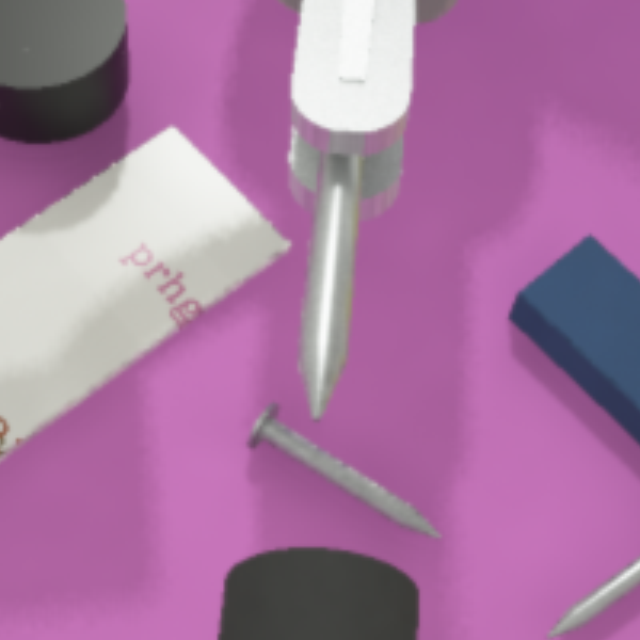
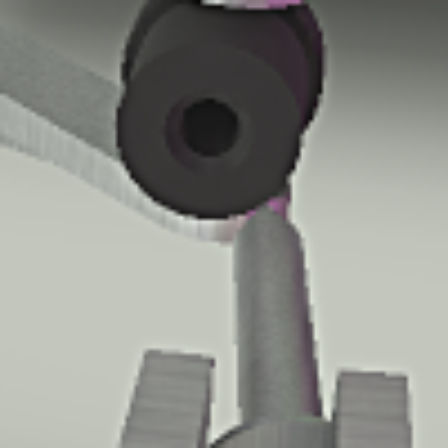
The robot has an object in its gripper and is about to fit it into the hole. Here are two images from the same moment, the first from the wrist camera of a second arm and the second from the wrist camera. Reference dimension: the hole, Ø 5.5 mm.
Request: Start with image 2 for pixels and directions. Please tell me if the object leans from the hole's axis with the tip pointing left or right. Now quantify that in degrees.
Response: 5° left
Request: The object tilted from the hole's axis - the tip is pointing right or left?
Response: Left
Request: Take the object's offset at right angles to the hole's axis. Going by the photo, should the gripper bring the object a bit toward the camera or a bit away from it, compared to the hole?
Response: A bit away from the camera, 2.4 mm.
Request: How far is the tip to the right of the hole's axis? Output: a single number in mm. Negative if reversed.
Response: 5.8
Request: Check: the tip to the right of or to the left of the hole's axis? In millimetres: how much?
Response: 5.8 mm right
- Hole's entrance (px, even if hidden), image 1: (321, 592)
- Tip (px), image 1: (316, 419)
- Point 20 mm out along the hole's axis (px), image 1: (336, 401)
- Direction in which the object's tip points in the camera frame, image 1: [-0.05, 0.74, -0.67]
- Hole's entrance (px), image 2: (208, 132)
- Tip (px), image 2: (264, 208)
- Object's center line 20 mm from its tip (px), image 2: (273, 316)
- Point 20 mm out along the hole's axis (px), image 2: (189, 214)
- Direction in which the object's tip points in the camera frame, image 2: [-0.06, -0.21, 0.98]
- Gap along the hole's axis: 21.7 mm
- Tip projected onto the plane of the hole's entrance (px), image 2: (276, 120)
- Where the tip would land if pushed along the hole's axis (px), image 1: (298, 619)
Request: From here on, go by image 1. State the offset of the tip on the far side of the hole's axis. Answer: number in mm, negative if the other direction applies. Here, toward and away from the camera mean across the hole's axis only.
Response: 6.0
